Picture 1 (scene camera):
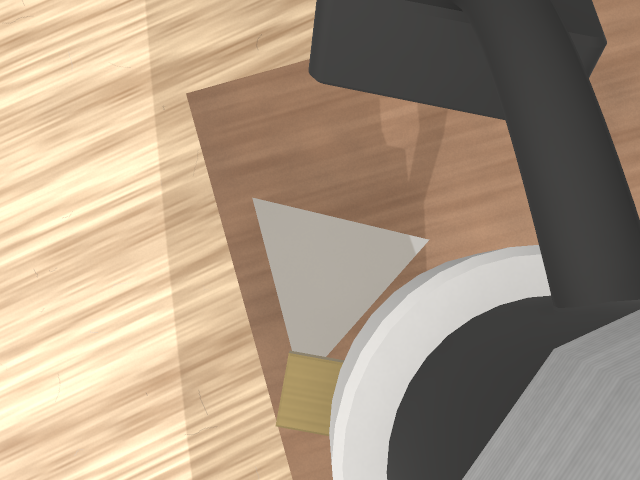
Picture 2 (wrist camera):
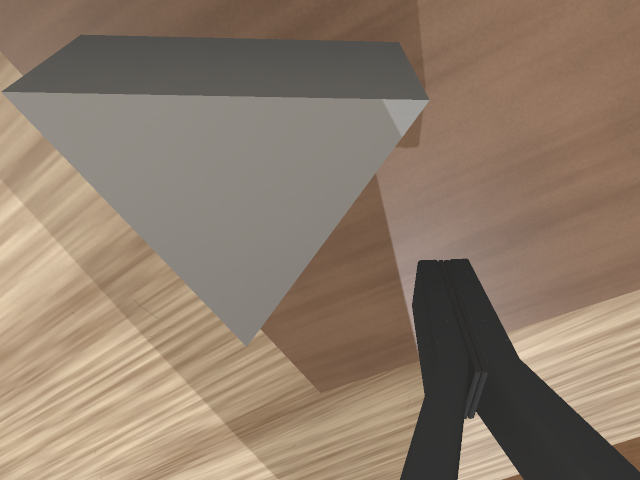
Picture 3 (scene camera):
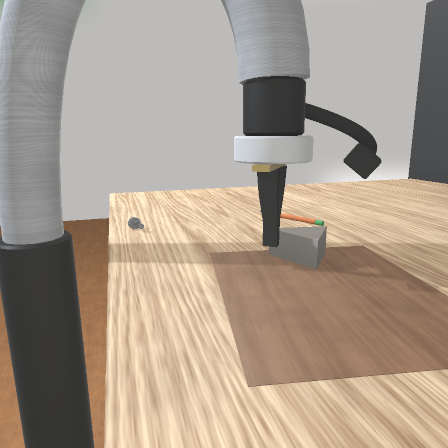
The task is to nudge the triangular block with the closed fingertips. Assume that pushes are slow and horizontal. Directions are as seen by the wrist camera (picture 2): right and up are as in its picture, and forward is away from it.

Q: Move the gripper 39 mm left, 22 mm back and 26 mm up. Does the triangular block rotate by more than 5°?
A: Yes
